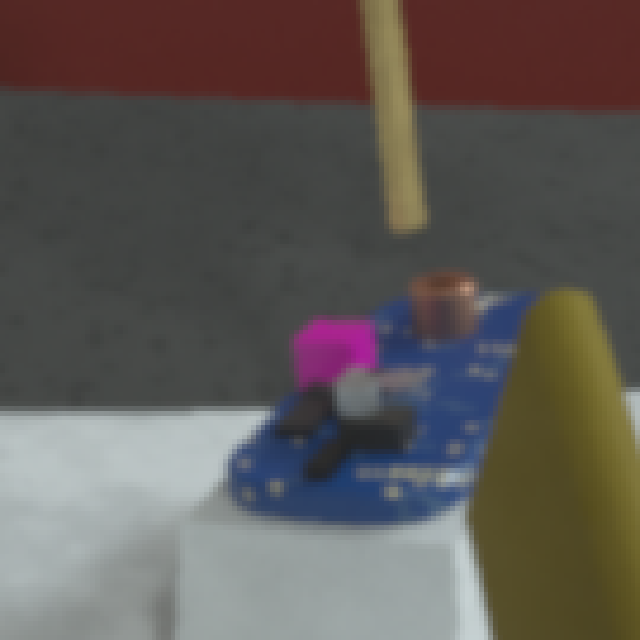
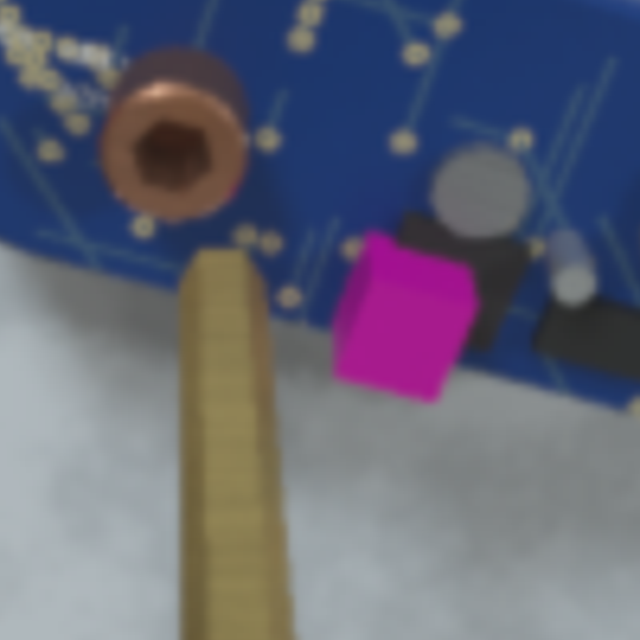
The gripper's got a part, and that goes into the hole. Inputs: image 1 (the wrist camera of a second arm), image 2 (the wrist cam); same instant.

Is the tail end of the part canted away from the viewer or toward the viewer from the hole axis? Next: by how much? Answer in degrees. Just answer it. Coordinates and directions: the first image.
Toward, 3°

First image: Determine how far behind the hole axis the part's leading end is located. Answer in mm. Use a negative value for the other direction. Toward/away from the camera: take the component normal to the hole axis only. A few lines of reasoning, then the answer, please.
The first image: tip at [408, 227], hole at [441, 282]
The second image: tip at [221, 280], hole at [172, 156]
Let g be the gap along the axis, d the offset away from the first image's camera, and s the offset to the right in the first image
s ≈ -4.4 mm
In the first image it looks 8.9 mm out along the axis: 0.95 g + 0.32 d = 8.9
In the second image it looks 4.2 mm across the axis (right is positive): -0.98 d - 0.2 s = 4.2
Solving: g = 10.5 mm, d = -3.4 mm
=> -3.4

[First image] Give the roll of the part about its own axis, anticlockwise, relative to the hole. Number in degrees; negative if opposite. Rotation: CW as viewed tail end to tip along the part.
16
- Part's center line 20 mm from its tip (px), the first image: [392, 99]
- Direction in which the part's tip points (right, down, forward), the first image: [0.16, 0.98, 0.15]
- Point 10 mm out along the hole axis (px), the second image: [164, 221]
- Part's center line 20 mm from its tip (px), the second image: [229, 457]
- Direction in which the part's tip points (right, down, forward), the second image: [-0.07, -0.58, 0.81]
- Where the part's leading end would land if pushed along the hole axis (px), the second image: [225, 209]
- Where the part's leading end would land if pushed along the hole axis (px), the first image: [414, 292]

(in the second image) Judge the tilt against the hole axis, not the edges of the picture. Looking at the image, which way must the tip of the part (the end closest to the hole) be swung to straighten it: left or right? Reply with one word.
right
